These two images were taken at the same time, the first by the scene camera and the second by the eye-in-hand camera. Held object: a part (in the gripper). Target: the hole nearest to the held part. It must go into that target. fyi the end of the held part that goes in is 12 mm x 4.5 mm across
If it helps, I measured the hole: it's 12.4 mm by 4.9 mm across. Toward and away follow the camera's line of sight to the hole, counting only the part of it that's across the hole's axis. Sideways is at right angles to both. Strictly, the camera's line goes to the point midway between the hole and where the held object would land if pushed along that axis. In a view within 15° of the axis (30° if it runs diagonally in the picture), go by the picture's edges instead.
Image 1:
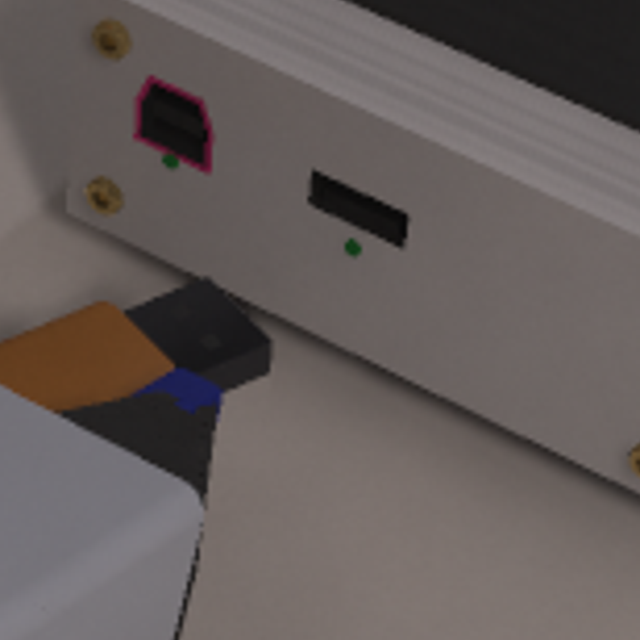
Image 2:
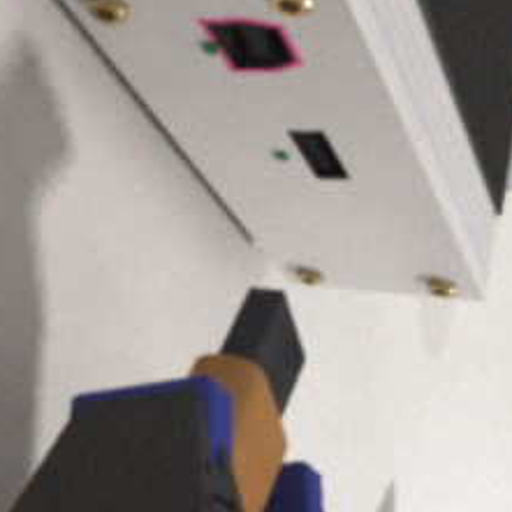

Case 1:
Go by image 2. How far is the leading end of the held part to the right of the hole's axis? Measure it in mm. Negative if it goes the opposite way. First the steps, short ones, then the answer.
Tip at (279, 323), hole at (319, 155)
Gap along the axis ≈ 23.0 mm
Pushed straight in, it lands at (319, 155)
Its miss has a component of 0.2 px to the left
Scale that way ≈ 7.85 px/mm
Offset = 0.2 / 7.85 = 0.0 mm
Answer: 0.0
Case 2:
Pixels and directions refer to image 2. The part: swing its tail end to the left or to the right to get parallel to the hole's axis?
right
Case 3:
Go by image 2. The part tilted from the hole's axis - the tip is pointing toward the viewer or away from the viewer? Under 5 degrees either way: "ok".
away
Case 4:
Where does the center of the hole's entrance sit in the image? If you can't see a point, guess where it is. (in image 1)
(358, 209)
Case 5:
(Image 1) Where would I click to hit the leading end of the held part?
(239, 324)
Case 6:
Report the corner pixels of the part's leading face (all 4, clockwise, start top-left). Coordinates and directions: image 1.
(208, 274), (274, 341), (271, 374), (205, 307)
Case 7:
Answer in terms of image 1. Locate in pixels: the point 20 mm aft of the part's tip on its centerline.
(78, 392)
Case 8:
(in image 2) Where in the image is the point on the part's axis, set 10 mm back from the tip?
(250, 387)
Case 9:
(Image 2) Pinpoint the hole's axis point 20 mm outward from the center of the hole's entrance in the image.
(285, 299)
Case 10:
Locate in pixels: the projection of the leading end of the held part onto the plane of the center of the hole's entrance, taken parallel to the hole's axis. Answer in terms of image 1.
(358, 209)
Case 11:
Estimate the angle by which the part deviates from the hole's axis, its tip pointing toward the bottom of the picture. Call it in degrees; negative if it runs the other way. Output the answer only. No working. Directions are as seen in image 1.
18
